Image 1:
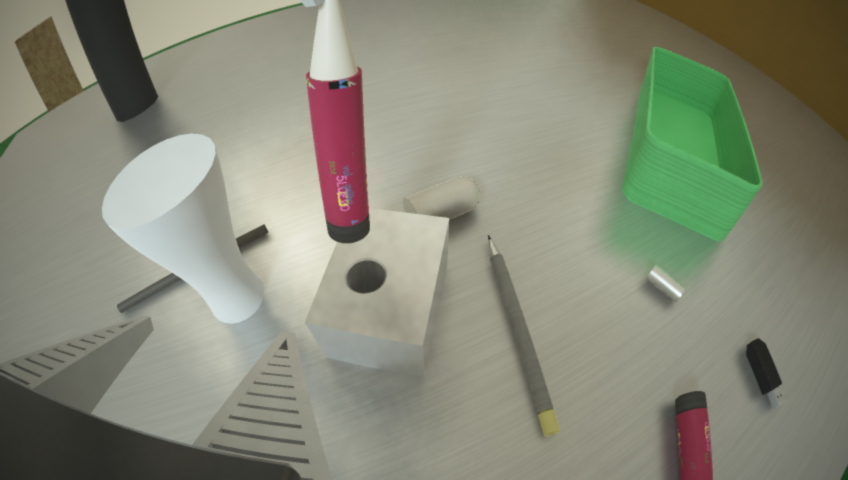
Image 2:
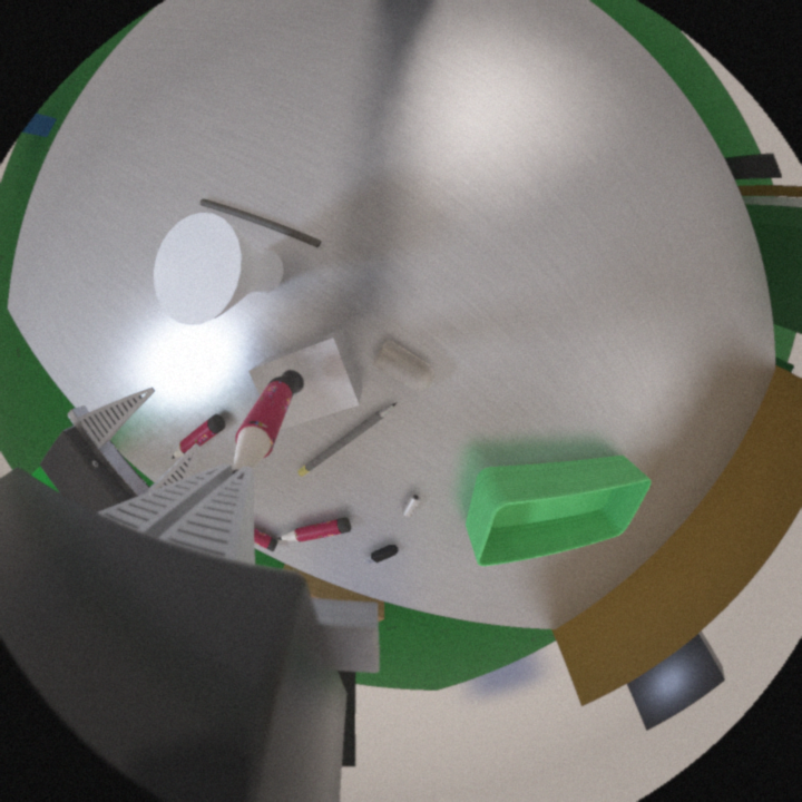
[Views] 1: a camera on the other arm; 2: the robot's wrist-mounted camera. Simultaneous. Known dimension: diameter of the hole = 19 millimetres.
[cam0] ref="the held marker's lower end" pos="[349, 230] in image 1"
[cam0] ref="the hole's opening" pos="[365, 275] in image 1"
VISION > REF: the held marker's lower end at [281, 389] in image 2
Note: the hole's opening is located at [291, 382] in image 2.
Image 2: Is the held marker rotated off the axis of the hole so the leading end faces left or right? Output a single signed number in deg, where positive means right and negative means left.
-8
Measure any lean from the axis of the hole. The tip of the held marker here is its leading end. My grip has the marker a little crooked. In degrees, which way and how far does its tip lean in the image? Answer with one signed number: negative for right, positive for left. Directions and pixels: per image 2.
8°
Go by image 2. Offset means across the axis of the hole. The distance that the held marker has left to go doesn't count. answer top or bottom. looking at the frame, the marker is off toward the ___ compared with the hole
top
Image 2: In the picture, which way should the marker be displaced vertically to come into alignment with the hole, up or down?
Down
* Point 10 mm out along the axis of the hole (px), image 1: [362, 262]
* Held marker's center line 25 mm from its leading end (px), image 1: [343, 181]
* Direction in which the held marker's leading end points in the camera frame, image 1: [-0.04, 0.72, 0.69]
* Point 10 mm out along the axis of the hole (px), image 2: [287, 387]
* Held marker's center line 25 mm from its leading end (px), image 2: [273, 404]
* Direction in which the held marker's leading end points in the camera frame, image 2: [-0.20, -0.38, 0.91]
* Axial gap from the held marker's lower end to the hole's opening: 28 mm
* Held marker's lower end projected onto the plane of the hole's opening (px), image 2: [292, 376]
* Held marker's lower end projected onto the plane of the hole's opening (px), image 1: [359, 268]
